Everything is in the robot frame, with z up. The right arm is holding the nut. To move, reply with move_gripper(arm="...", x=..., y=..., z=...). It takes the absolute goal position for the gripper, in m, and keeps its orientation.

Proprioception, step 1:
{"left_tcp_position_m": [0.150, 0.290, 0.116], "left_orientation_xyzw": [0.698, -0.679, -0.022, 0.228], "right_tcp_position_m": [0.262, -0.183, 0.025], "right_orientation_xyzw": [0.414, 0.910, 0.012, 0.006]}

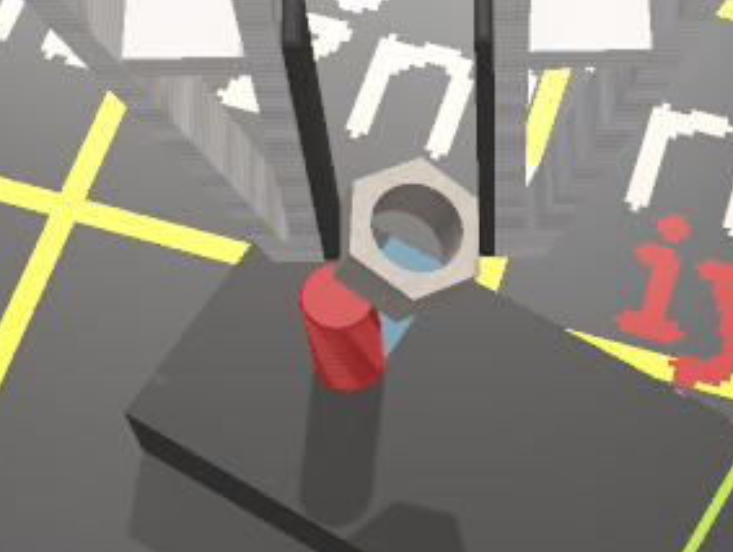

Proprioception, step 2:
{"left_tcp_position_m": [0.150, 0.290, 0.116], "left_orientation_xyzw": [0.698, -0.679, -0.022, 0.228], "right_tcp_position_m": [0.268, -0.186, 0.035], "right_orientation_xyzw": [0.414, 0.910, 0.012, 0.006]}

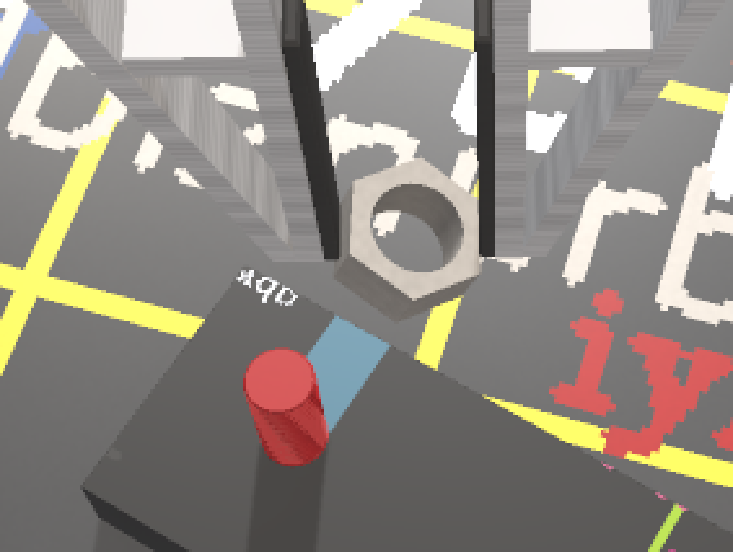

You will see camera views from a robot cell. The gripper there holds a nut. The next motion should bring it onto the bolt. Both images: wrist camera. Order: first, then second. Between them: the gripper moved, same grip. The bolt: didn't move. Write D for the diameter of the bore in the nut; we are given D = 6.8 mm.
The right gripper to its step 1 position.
move_gripper(arm="right", x=0.262, y=-0.183, z=0.025)
